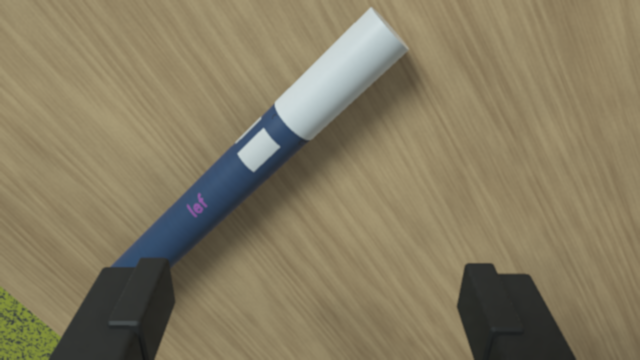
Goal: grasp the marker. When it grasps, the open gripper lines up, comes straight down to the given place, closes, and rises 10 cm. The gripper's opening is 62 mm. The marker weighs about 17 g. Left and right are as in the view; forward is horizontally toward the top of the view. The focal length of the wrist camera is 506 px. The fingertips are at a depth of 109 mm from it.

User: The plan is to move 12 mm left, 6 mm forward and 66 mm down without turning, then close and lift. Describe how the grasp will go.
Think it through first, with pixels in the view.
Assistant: Open fingertips: (184, 133) and (376, 136)
Their height above the table: 6 mm
Way in: clear.
The fingers overlap it by 10 mm from their tips.
Width at the pads: 33 mm
Once gripped, the pads press on it head-on.
Weight: about 17 g
Center of mass: (232, 178), 22 mm horizontally from the middle of where it's gripped
The pads can hold that.
Answer: It's held firmly, and lifts cleanly.

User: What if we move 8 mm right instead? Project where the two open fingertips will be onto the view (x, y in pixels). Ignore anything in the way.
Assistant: (208, 280) and (495, 284)

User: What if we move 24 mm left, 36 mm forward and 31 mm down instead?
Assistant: (81, 71) and (345, 76)

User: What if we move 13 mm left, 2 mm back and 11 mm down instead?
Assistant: (131, 255) and (393, 259)

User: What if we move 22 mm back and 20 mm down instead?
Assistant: (203, 295) and (431, 299)

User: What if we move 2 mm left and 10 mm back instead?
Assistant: (172, 316) and (447, 321)

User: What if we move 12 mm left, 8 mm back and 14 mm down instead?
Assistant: (145, 267) and (394, 271)

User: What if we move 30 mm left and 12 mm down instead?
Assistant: (59, 246) and (321, 250)
